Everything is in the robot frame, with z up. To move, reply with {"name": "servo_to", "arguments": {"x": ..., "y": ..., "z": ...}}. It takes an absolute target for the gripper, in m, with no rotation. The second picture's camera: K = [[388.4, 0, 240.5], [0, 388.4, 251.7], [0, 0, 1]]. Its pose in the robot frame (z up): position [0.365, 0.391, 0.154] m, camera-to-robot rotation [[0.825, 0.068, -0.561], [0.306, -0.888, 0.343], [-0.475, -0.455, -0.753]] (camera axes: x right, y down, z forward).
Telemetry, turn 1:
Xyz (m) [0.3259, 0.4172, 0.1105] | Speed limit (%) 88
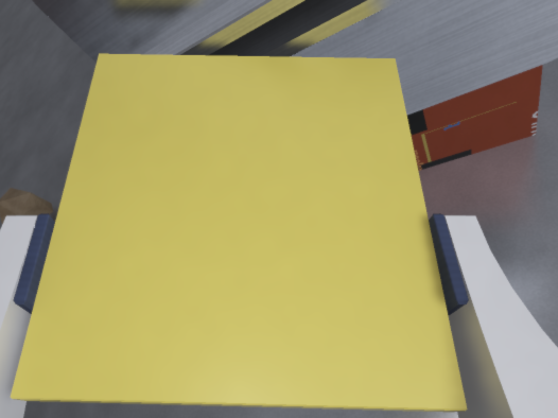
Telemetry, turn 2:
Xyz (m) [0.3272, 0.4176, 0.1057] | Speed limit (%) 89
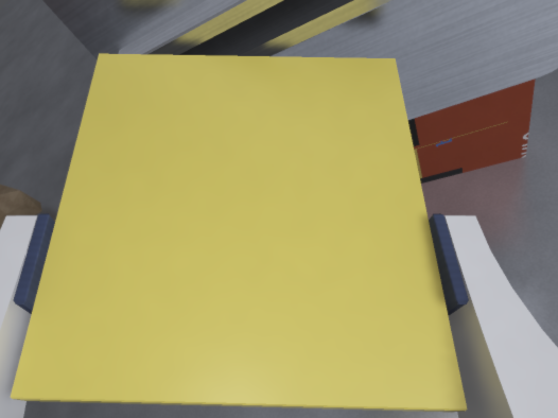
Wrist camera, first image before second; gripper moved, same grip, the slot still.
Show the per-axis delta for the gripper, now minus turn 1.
[0.0013, 0.0004, -0.0048]
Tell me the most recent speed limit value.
89%
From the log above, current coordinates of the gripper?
[0.3272, 0.4176, 0.1057]
